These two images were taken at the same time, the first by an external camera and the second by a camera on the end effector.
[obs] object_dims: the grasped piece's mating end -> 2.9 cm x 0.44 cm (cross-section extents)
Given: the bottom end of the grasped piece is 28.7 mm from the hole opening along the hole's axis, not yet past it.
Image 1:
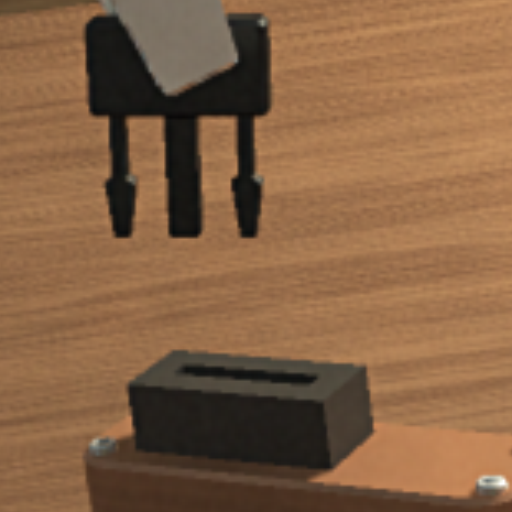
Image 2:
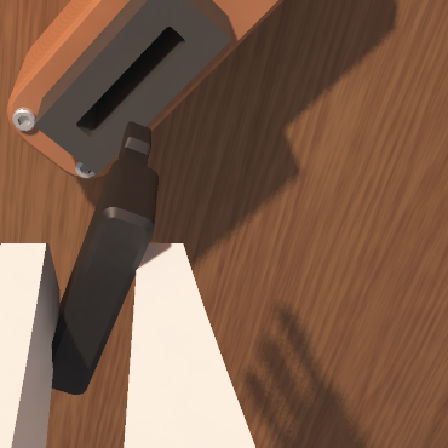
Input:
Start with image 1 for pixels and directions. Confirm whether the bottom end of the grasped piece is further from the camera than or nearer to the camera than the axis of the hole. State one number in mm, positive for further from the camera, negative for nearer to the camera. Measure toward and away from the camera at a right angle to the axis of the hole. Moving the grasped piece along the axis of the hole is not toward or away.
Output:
0

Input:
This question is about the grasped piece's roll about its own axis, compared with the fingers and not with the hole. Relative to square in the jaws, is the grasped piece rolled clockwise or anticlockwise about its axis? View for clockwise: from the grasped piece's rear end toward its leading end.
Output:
Clockwise

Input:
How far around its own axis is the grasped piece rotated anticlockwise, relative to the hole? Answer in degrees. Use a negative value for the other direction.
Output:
+22

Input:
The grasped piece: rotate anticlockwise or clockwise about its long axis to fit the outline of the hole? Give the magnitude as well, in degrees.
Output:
22° clockwise

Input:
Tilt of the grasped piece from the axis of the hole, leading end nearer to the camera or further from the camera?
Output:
Nearer
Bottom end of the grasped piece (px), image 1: (186, 234)
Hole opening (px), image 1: (245, 374)
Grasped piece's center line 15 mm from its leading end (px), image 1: (182, 155)
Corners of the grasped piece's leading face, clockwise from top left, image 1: (118, 231), (258, 231), (255, 238), (113, 238)
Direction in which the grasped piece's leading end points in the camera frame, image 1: [0.03, 0.98, 0.21]
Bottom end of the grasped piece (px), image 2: (116, 187)
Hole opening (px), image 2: (129, 84)
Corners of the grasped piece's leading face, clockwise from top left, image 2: (128, 120), (152, 129), (105, 249), (83, 241)
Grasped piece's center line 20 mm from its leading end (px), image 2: (106, 241)
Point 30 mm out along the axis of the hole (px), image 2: (119, 156)
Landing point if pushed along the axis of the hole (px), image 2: (125, 117)
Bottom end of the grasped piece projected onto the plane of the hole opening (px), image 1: (206, 380)

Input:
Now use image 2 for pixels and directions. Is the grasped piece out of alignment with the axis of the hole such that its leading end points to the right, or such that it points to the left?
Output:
Right

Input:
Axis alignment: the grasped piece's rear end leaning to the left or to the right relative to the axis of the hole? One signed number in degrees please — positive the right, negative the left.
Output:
-2
